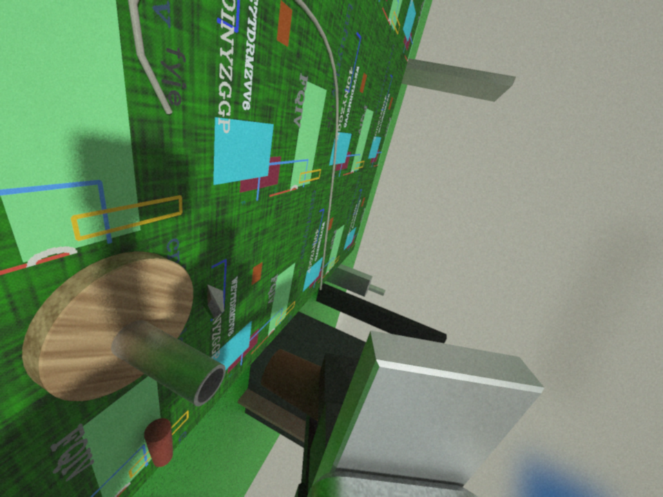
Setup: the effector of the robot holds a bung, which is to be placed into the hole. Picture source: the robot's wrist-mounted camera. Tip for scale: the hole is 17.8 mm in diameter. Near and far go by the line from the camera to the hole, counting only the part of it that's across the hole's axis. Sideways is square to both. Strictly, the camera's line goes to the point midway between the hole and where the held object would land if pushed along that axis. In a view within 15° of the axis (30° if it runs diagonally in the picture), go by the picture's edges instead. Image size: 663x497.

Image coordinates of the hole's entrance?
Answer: [211, 385]
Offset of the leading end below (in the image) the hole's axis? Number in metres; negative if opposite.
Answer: -0.0178
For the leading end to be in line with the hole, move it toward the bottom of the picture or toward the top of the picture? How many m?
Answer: 0.0178 m down
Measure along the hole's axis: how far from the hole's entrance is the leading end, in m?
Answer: 0.0348 m
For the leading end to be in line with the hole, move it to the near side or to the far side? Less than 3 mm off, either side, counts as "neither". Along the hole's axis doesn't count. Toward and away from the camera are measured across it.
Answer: far side
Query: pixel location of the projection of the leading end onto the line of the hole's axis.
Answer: [268, 418]
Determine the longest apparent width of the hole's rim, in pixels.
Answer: 41
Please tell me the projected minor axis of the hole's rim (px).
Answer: 14
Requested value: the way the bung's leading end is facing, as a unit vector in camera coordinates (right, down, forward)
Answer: [-0.90, -0.35, 0.25]
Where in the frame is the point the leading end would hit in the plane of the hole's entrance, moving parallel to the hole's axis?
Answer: [203, 330]
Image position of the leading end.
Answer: [272, 367]
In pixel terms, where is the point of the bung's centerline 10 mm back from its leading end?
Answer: [294, 378]
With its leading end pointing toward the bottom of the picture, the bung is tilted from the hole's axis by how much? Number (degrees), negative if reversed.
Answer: 0
